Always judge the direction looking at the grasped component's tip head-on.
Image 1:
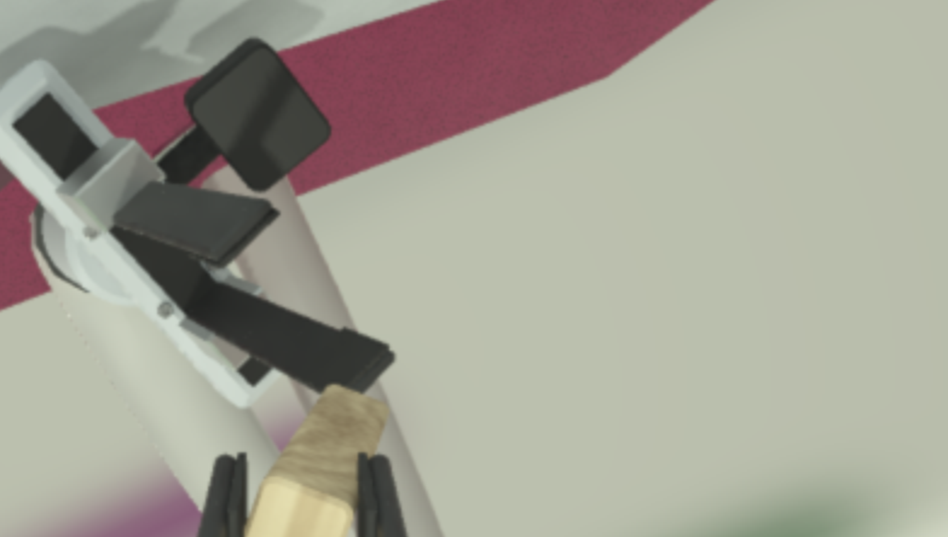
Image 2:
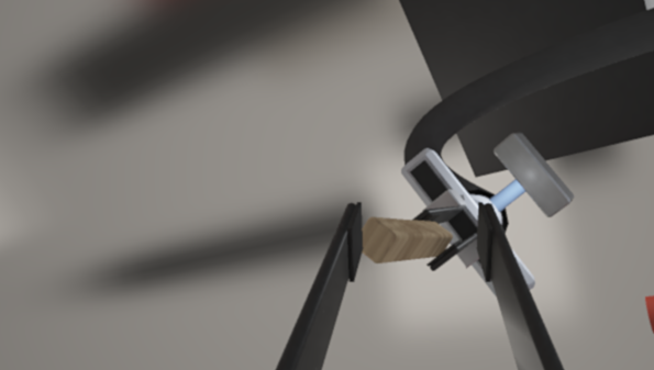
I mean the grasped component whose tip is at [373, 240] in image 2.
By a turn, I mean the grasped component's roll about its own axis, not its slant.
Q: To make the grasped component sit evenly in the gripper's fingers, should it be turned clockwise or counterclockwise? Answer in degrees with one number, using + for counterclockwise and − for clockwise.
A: -19
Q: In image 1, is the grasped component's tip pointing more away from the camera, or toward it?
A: away
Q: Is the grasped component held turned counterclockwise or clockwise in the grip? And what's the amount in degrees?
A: counterclockwise, 19 degrees
